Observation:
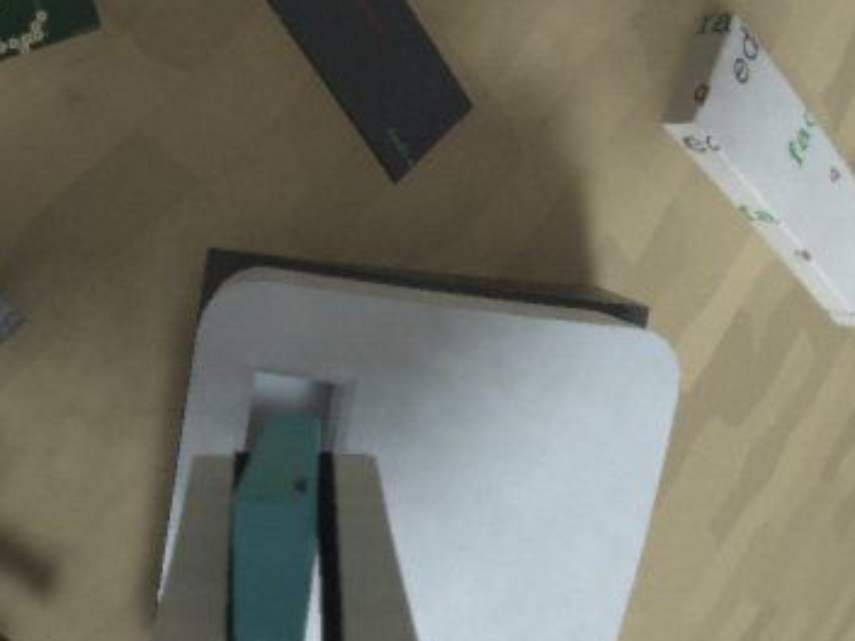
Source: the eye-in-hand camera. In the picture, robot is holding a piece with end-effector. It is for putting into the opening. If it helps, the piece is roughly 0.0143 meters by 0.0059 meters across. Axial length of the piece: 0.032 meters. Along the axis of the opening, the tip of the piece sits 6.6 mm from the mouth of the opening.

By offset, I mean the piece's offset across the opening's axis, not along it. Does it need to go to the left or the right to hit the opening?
left

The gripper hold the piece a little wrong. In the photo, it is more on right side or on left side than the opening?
Right side

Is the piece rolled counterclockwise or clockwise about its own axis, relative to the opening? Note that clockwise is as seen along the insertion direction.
Counterclockwise

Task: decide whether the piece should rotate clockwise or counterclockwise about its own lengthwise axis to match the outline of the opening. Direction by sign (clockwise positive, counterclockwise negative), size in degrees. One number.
9

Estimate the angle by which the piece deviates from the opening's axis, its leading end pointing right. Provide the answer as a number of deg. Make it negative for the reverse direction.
5

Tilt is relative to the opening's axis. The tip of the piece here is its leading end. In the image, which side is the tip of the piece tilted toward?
Right

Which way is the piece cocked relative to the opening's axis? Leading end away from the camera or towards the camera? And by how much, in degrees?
Away, 3°

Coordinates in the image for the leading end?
(295, 473)

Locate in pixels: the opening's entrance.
(288, 454)

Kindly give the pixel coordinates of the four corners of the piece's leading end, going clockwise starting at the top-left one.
(270, 415), (320, 416), (319, 529), (270, 527)

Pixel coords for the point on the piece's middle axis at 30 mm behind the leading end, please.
(270, 569)

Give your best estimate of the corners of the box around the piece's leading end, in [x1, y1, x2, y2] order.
[270, 415, 320, 529]

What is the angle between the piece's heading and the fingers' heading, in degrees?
35°

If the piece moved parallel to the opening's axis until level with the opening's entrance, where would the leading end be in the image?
(294, 456)

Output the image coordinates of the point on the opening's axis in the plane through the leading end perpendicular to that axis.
(288, 471)
